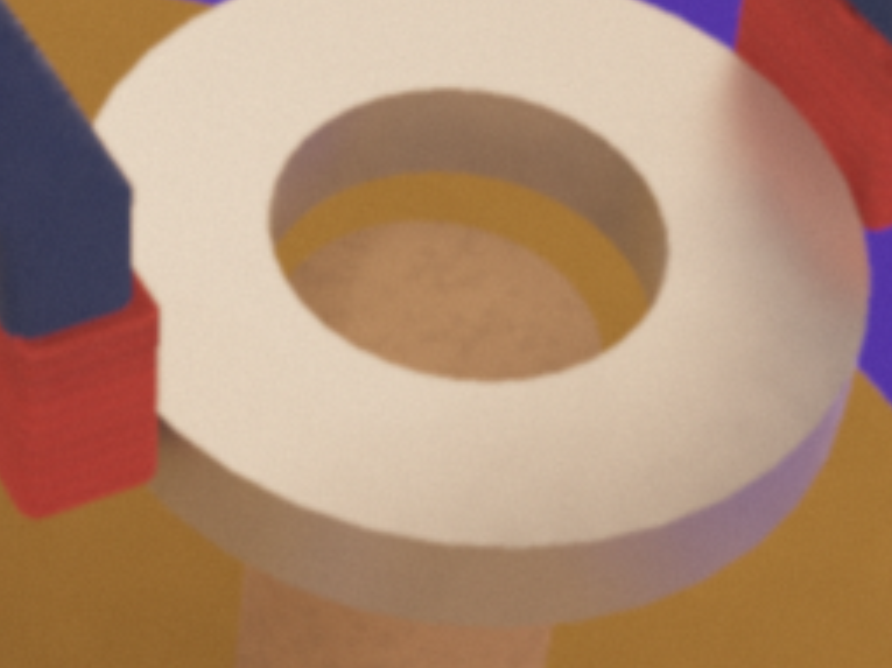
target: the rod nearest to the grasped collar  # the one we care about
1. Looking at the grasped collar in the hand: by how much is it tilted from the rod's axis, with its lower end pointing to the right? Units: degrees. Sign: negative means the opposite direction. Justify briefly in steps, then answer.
Lower end at (455,313)
10 mm back along its center line: (469,218)
If it were straight, that would be at (469,218)
The difference has a component of 0.0 px to the left
At about 14.34 px/mm, that's 0.0 / 14.34 = 0.0 mm
Its back end leans asin(0.0 / 10) = 0° that way
So: 0

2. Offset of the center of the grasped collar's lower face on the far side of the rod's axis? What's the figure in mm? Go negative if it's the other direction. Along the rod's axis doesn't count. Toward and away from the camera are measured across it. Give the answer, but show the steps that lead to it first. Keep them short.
Lower end at (455,313), rod at (435,343)
Gap along the axis ≈ 0.2 mm
Pushed straight on, it lands at (455,314)
Its miss has a component of 31.6 px further from the camera
Scale that way ≈ 10.37 px/mm
Offset = 31.6 / 10.37 = 3.0 mm
So: 3.0

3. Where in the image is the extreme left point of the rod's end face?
(270,317)

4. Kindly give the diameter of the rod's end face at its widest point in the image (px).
335 px

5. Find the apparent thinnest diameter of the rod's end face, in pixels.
248 px

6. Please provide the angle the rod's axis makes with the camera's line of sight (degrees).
42 deg

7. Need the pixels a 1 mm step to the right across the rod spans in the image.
14.1

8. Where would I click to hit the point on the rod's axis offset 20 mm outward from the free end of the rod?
(464,148)
